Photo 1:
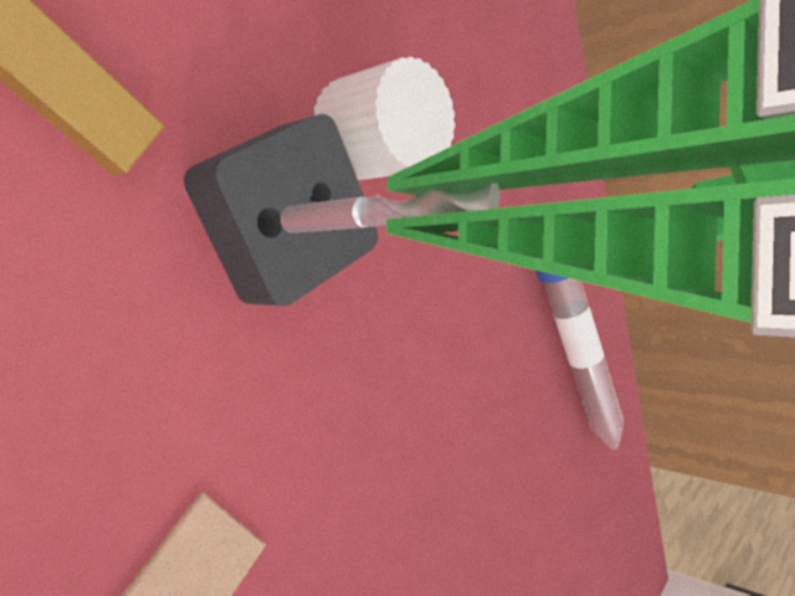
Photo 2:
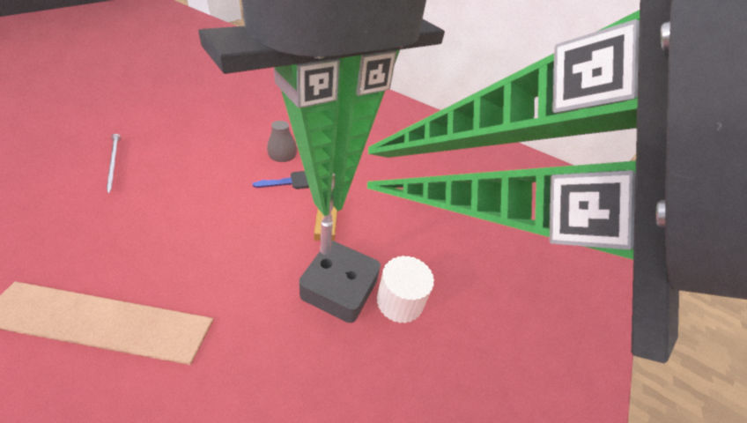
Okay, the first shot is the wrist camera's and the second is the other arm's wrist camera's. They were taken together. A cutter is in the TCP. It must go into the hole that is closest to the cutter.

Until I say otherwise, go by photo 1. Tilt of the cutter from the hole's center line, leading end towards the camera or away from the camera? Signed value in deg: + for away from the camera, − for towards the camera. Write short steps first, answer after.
Leading end at (290, 219)
50 mm back along its center line: (433, 204)
If it were straight, that would be at (431, 206)
The difference has a component of 2.3 px away from the camera
At about 3.42 px/mm, that's 2.3 / 3.42 = 0.7 mm
Its rear end leans asin(0.7 / 50) = 1° that way, so its leading end points towards the camera
Final answer: -1
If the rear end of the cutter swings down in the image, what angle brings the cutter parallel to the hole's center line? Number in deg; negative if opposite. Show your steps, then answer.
Leading end at (290, 219)
50 mm back along its center line: (433, 204)
If it were straight, that would be at (431, 206)
The difference has a component of 0.9 px up in the image
At about 4.98 px/mm, that's 0.9 / 4.98 = 0.2 mm
Its rear end leans asin(0.2 / 50) = 0° that way
Final answer: 0
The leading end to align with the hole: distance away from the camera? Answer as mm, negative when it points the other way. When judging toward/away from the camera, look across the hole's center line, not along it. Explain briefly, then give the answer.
Photo 1: leading end at (290, 219), hole at (270, 222)
Photo 2: leading end at (325, 251), hole at (326, 263)
Let g be the gap along the axis, d the offset away from photo 1's camera, and s the offset downward in photo 1
s ≈ -0.3 mm
In photo 1 it looks 5.1 mm out along the axis: 0.54 g + 0.84 d = 5.1
In photo 2 it looks 8.1 mm out along the axis: 0.59 g - 0.61 d - 0.54 s = 8.1
Solving: g = 11.9 mm, d = -1.5 mm
Final answer: 1.5
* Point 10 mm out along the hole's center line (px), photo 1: (291, 220)
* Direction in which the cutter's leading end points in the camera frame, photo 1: [-0.69, -0.02, 0.72]
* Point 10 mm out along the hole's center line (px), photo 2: (326, 254)
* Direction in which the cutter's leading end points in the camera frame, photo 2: [-0.13, 0.69, 0.71]
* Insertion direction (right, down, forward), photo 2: [-0.12, 0.70, 0.70]
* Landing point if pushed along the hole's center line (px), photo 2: (325, 261)
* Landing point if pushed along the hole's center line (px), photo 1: (265, 222)
